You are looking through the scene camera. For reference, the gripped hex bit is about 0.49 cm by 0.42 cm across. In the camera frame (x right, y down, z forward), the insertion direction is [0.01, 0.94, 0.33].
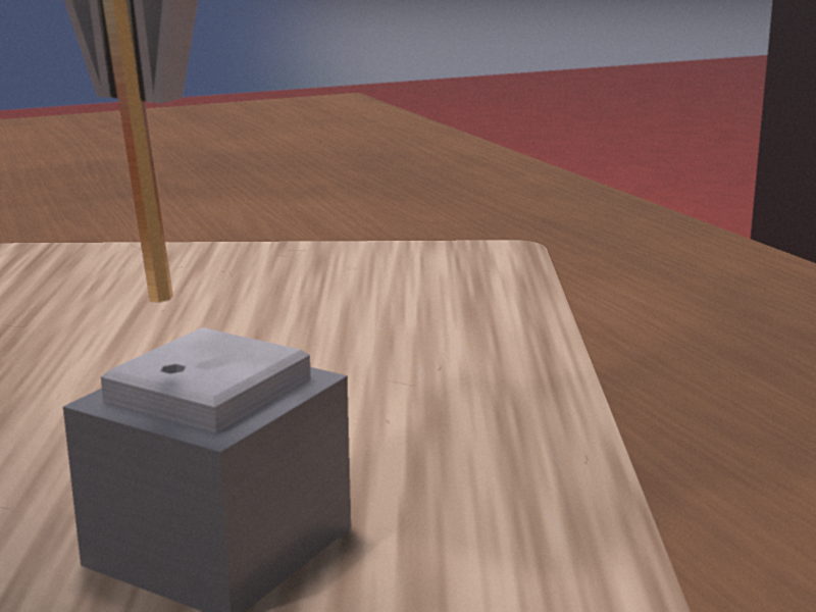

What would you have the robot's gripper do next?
Swing the gripped hex bit's top 4° right and 2° to the near side, pivoting on its leading end. Shift the gripped hex bit 1.2 mm right and 2.7 mm to the far side. Then slide it straight in.
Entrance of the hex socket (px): (173, 368)
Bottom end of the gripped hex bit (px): (161, 299)
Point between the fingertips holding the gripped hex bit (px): (139, 97)
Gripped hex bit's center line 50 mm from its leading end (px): (122, 42)
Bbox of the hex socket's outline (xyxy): [160, 364, 185, 373]
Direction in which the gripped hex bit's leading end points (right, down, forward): [0.08, 0.95, 0.31]
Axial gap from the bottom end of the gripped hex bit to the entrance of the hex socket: 15.9 mm
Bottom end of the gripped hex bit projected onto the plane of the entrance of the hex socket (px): (167, 374)
